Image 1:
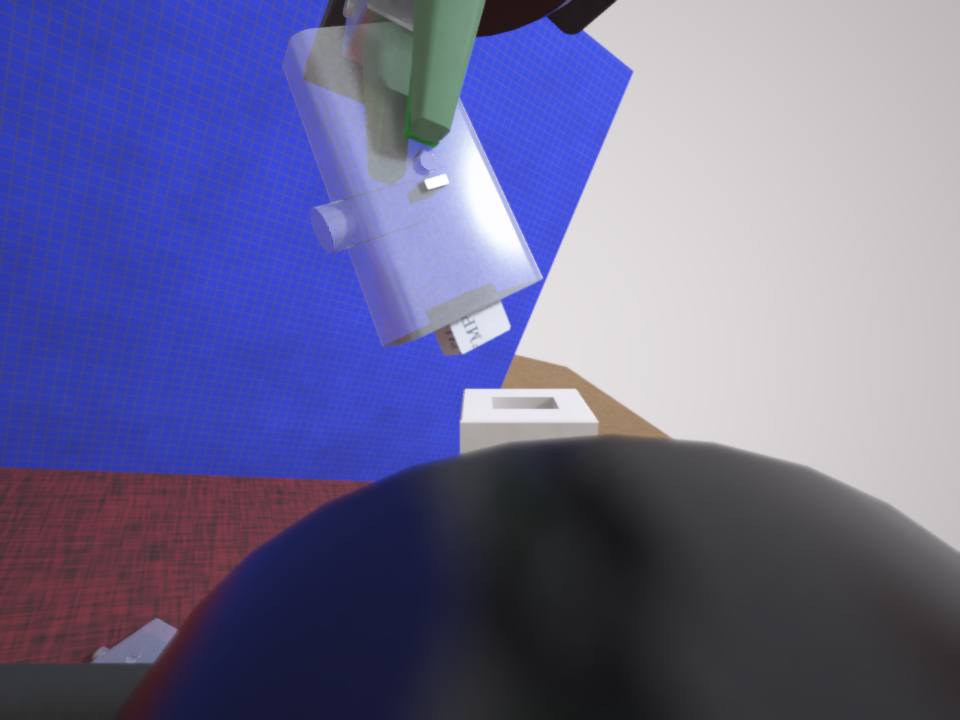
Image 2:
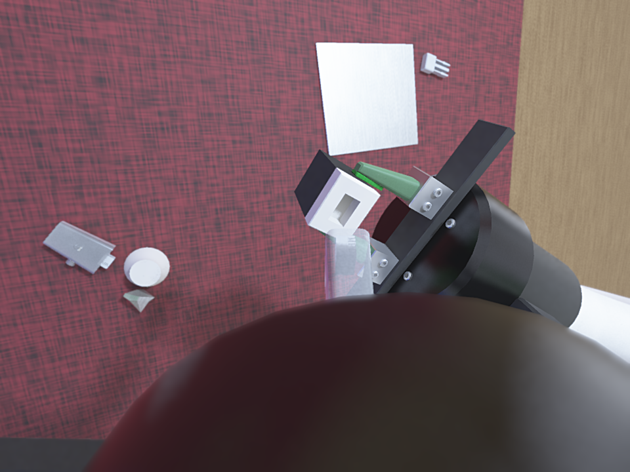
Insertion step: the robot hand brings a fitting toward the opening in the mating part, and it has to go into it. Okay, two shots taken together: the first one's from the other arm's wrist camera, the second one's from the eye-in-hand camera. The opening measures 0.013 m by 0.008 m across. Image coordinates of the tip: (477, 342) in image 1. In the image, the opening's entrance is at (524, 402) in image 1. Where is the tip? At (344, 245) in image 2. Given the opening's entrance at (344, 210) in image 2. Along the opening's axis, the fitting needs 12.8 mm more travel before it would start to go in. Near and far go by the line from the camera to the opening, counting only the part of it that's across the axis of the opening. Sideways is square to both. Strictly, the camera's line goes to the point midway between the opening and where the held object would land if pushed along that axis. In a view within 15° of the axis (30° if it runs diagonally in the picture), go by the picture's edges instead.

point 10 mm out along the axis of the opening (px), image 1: (525, 354)
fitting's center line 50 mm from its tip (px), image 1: (368, 76)
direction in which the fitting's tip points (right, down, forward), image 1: [0.37, 0.91, 0.19]
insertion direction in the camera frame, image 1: [0.00, 0.97, 0.23]
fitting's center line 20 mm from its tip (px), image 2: (347, 289)
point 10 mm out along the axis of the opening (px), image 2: (351, 221)
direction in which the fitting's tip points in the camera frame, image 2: [0.02, -0.73, 0.68]
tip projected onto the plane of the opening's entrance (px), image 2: (335, 230)
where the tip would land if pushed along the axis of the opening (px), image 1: (477, 405)

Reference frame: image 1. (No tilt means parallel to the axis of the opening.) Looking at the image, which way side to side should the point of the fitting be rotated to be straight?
Left

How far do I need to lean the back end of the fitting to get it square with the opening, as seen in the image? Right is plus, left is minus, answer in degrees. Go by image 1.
22.0°

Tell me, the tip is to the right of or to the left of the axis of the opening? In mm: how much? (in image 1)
left, 9.3 mm

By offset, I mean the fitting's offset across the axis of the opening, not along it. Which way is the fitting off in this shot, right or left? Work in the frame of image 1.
It's off to the left.

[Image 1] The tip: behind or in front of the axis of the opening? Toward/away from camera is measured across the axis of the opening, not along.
in front

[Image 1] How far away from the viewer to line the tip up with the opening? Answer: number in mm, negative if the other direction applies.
2.4

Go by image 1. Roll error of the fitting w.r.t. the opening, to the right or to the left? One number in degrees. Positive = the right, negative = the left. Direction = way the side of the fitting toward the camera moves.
34.3
